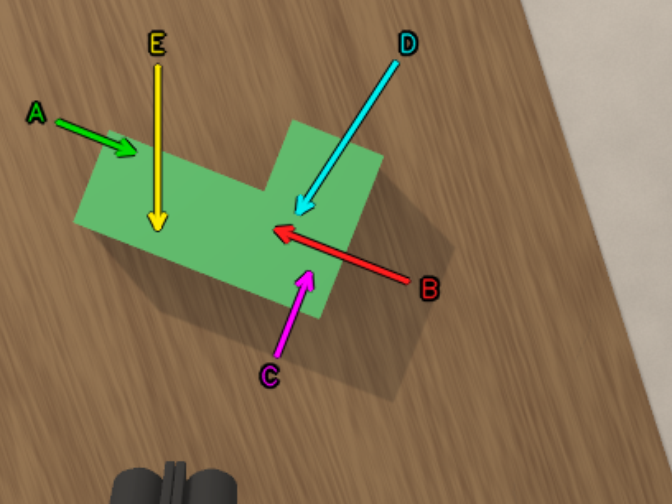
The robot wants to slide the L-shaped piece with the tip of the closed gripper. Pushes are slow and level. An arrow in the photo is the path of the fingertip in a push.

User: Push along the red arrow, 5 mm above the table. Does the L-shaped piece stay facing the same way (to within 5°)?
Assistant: Yes.
